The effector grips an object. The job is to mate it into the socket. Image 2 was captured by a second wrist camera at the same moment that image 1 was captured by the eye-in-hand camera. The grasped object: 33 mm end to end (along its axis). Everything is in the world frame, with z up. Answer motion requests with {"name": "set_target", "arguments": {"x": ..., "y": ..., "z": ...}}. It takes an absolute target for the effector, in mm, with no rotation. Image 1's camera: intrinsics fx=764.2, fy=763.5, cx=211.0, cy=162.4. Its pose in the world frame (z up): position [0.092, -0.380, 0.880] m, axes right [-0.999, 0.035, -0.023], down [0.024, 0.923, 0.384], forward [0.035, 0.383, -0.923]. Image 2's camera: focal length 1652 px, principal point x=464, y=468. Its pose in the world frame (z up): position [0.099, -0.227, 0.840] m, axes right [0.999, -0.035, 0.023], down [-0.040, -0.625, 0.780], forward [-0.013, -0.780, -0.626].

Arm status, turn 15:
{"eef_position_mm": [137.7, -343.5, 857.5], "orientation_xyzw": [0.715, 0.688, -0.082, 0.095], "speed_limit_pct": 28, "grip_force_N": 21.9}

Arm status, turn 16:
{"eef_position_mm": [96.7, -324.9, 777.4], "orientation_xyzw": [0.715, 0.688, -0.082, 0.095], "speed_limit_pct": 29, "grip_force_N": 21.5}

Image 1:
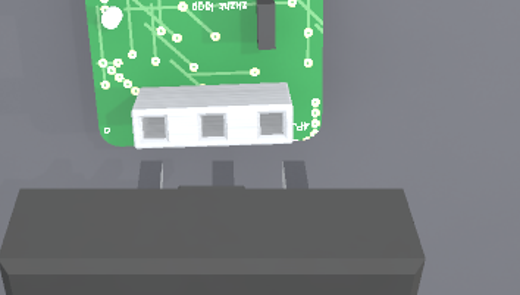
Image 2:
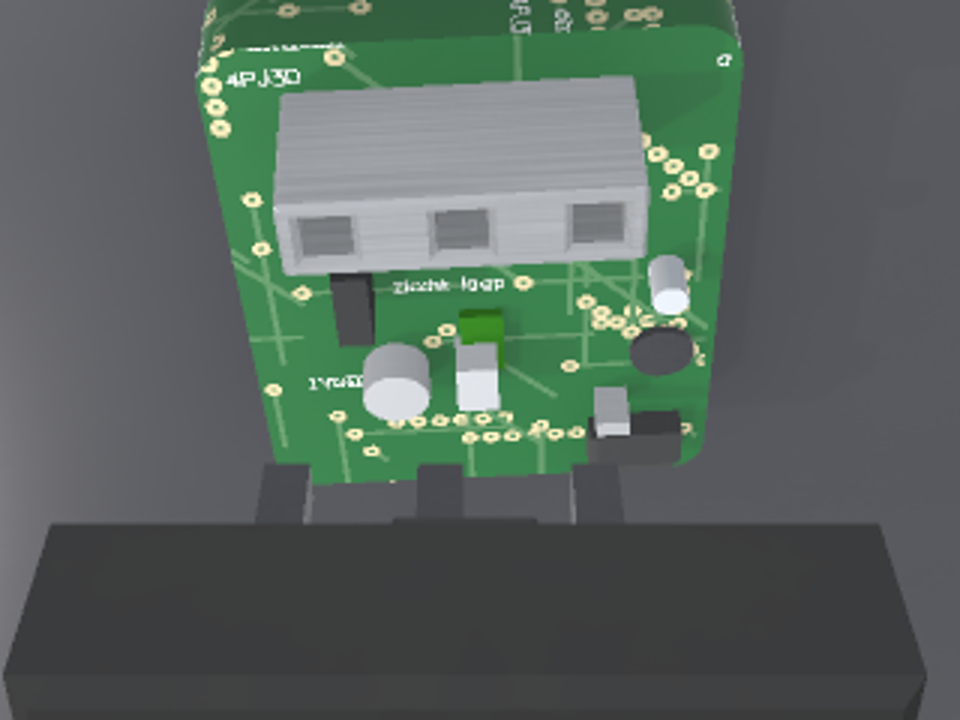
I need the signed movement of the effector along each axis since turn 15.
[-41.0, 18.6, -80.1]
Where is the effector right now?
[96.7, -324.9, 777.4]
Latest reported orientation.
[0.715, 0.688, -0.082, 0.095]
